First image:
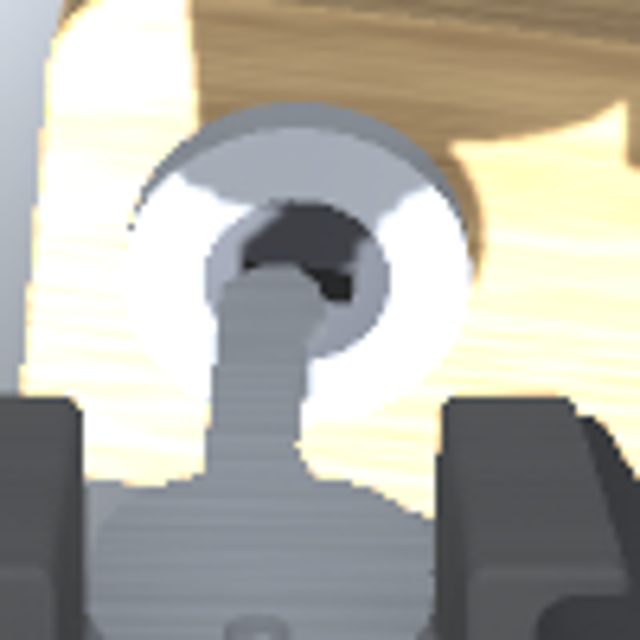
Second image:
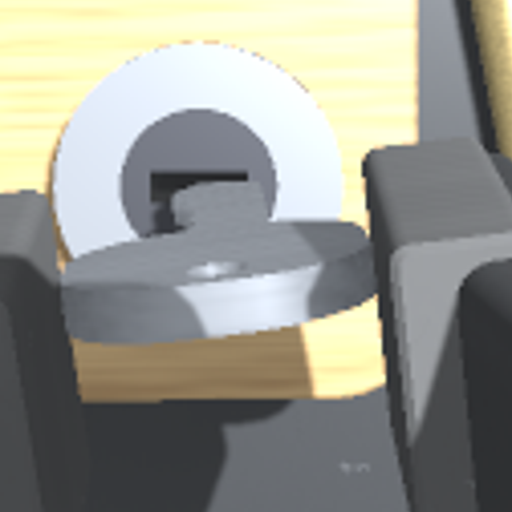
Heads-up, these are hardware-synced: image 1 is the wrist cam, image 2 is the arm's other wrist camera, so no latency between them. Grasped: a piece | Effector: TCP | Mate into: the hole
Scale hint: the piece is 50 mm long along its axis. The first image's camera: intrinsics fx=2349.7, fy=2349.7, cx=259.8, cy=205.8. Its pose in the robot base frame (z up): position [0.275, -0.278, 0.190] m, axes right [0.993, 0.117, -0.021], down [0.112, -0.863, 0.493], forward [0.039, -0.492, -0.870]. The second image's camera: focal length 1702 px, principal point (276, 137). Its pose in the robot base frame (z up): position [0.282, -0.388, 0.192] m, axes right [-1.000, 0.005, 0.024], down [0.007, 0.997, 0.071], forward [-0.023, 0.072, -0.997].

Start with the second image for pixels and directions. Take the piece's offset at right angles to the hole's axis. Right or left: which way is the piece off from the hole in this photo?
It's off to the right.
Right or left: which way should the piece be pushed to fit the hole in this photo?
It should be pushed to the left.
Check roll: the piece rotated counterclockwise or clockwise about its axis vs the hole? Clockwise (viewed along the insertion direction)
Counterclockwise
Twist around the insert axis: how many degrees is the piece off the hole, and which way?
7°, counterclockwise
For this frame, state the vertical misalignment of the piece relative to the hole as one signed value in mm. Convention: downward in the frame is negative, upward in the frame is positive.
-0.7 mm
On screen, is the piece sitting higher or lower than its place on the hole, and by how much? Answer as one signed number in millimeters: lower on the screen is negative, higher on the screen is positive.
-0.7 mm
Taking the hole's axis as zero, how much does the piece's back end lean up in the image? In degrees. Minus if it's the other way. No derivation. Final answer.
-2
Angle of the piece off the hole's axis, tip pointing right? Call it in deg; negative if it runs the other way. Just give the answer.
-1
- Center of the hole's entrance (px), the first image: (296, 282)
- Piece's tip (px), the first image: (279, 279)
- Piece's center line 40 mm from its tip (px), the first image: (260, 596)
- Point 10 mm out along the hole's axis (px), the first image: (295, 353)
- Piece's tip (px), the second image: (214, 195)
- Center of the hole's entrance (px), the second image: (198, 186)
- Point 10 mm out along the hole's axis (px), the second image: (196, 198)
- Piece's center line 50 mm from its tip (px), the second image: (219, 308)
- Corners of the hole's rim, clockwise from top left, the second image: (149, 171), (247, 170), (247, 202), (150, 202)
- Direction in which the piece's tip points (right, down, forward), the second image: [-0.04, -0.11, 0.99]
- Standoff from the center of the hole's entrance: 1.1 mm
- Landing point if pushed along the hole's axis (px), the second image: (214, 194)
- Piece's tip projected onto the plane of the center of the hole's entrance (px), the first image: (279, 272)
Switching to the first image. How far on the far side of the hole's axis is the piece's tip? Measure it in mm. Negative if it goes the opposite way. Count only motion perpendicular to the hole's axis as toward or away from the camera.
-0.9
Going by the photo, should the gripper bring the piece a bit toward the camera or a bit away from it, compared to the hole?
A bit away from the camera, 0.9 mm.
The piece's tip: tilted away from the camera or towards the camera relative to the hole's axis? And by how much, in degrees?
Away, 2°
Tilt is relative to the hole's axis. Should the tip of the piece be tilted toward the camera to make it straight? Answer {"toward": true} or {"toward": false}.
{"toward": true}
